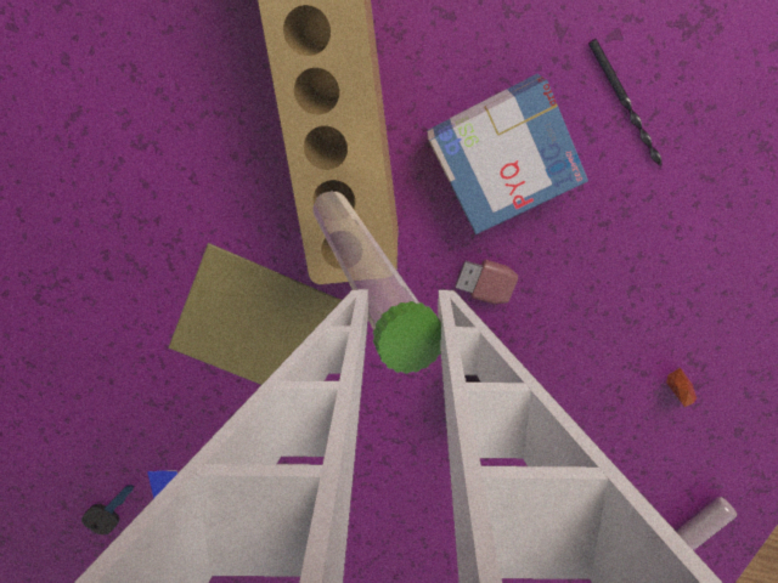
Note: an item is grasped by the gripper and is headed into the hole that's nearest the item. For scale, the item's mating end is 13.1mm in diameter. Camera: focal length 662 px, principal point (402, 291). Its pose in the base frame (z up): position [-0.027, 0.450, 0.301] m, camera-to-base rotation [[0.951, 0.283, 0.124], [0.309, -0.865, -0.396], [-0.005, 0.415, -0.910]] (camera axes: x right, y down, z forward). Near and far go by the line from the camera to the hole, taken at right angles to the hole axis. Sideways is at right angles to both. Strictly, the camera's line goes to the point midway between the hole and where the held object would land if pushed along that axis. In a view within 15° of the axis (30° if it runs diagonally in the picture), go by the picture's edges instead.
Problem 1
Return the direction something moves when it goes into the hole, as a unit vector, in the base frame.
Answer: [0.00, 0.00, -1.00]
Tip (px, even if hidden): (330, 208)
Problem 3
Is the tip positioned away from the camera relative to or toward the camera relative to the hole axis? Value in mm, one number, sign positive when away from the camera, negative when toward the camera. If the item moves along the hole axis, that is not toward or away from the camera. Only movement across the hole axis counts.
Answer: -3.9
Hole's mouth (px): (334, 200)
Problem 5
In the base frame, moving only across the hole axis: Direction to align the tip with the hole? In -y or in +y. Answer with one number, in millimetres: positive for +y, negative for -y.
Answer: -3.9
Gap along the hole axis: 22.0 mm
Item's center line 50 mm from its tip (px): (361, 259)
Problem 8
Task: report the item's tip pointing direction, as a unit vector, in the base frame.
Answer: [-0.28, -0.07, -0.96]
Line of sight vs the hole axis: 18 deg
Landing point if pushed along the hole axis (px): (336, 191)
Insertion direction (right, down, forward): [0.00, -0.42, 0.91]
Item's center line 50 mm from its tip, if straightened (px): (313, 259)
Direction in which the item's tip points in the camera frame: [-0.28, -0.42, 0.87]
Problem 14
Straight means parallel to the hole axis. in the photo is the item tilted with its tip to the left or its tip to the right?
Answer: left
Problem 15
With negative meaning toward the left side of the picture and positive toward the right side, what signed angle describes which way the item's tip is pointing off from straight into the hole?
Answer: -16°
